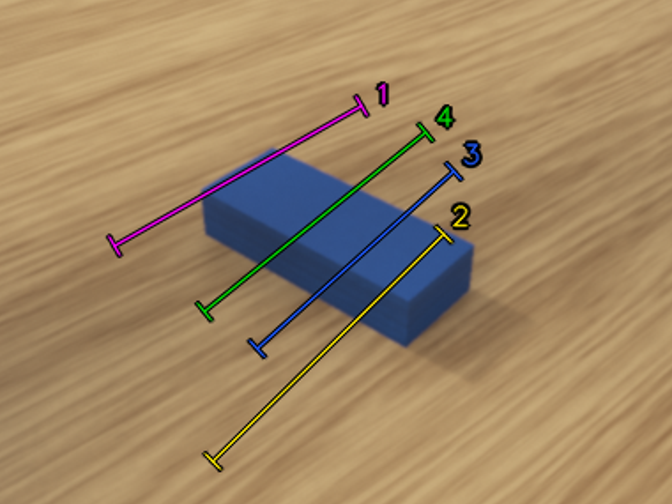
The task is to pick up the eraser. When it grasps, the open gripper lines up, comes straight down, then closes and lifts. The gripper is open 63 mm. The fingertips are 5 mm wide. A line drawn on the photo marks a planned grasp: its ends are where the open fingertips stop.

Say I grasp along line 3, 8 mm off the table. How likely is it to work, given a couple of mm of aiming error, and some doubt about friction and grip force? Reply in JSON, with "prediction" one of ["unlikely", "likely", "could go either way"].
{"prediction": "likely"}
